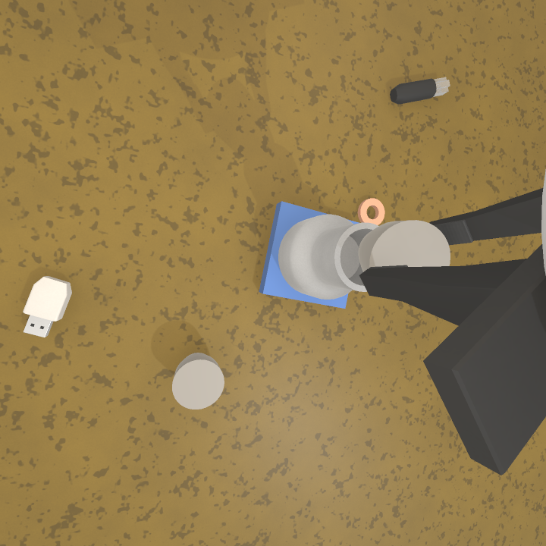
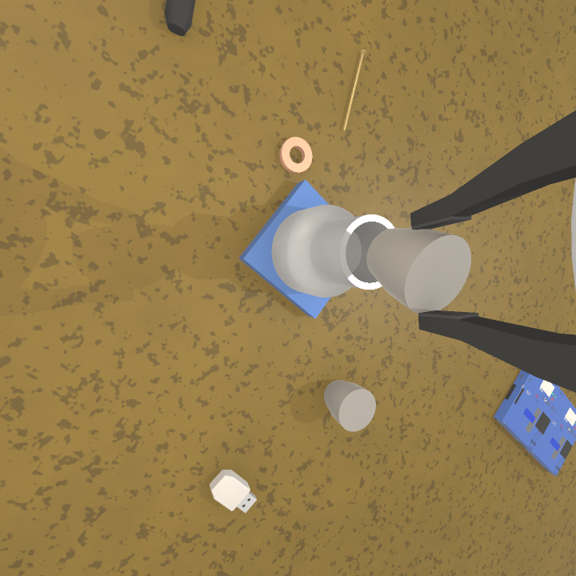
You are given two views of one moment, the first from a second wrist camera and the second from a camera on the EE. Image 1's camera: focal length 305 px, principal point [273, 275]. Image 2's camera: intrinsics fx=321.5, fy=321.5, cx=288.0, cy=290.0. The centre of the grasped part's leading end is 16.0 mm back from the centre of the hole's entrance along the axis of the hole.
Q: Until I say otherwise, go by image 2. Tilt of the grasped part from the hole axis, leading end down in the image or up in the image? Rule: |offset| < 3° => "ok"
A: Up

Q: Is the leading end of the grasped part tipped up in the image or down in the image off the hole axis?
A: Up

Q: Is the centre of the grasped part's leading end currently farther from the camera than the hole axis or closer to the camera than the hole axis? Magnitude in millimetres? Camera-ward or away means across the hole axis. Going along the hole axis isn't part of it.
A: 3.4 mm closer

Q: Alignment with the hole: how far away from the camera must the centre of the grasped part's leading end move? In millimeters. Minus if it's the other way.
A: +3.4
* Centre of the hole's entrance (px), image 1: [365, 257]
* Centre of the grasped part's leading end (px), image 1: [381, 251]
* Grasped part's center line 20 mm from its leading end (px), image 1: [399, 257]
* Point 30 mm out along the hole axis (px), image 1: [403, 257]
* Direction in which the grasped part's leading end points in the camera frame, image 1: [-0.03, -0.21, 0.98]
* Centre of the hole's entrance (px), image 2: [371, 252]
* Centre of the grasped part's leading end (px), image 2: [387, 253]
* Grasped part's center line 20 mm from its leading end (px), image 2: [419, 268]
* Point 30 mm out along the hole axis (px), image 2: [416, 253]
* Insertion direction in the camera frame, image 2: [-0.39, -0.12, 0.91]
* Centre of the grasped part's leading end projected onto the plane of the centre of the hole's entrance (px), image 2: [366, 252]
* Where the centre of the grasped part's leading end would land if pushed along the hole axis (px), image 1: [363, 252]
